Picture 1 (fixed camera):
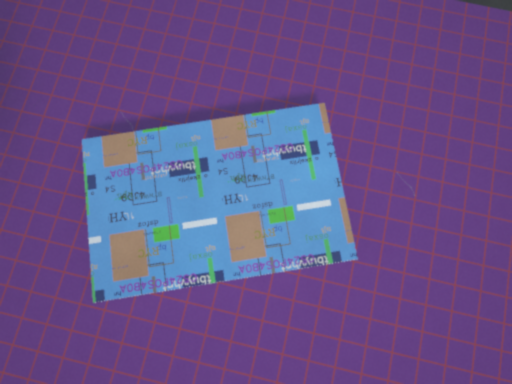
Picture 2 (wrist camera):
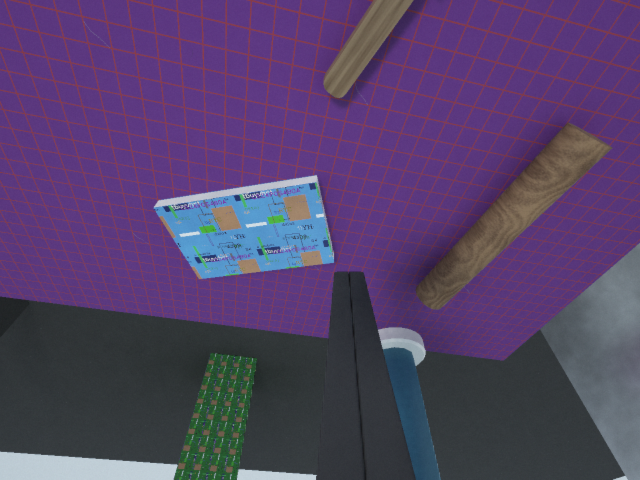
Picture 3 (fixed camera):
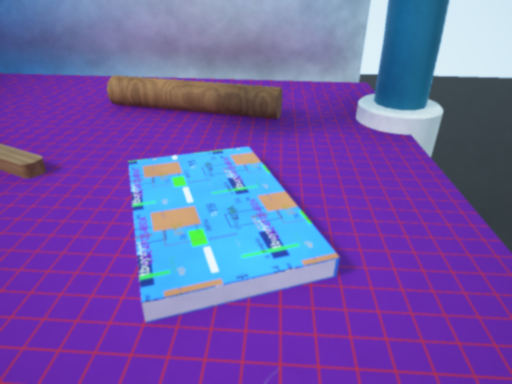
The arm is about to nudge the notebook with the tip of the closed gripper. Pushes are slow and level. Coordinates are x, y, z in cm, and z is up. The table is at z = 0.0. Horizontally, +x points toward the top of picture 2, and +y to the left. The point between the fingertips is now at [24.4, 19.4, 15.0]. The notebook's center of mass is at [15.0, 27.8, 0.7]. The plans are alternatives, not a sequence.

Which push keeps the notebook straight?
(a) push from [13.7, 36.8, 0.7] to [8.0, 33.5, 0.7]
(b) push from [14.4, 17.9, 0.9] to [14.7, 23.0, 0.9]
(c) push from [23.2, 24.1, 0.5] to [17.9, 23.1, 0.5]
(b)
